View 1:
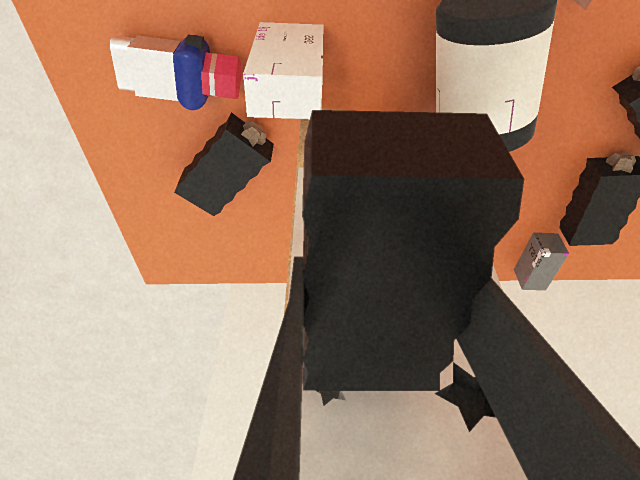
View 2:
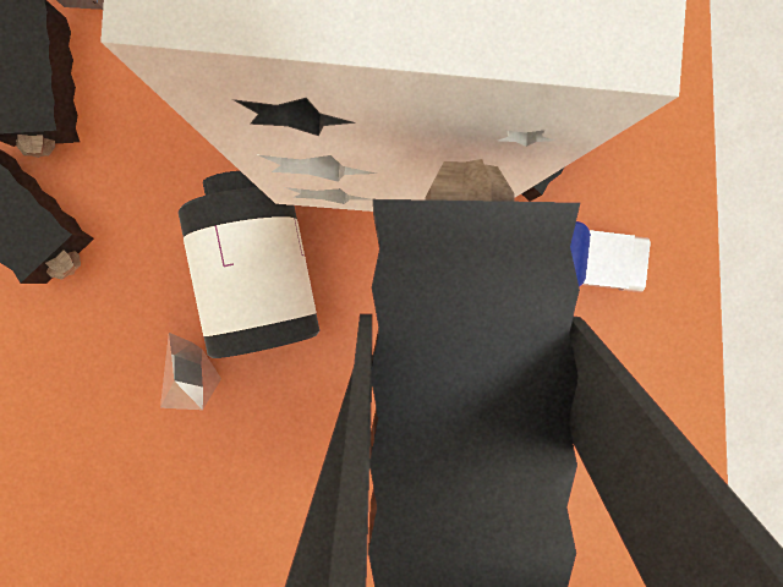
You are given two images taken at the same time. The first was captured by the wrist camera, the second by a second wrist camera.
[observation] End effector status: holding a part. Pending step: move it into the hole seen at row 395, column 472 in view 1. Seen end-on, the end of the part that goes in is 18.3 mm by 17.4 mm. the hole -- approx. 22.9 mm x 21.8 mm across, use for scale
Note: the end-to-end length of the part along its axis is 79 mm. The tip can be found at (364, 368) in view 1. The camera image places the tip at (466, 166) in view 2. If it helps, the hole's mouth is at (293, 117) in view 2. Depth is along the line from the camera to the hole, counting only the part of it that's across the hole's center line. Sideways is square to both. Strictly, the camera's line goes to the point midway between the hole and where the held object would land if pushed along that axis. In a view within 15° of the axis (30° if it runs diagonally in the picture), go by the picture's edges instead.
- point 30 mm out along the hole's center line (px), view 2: (281, 276)
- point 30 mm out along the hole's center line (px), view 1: (509, 342)
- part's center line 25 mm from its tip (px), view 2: (465, 291)
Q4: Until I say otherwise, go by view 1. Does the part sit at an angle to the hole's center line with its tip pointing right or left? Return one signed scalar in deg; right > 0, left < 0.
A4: 3
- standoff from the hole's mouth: 5 mm
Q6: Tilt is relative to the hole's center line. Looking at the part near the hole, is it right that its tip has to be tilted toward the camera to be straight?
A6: Yes
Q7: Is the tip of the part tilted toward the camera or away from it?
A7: away
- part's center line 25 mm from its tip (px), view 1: (374, 320)
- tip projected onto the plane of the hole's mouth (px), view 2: (468, 139)
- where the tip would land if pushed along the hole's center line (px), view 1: (362, 377)
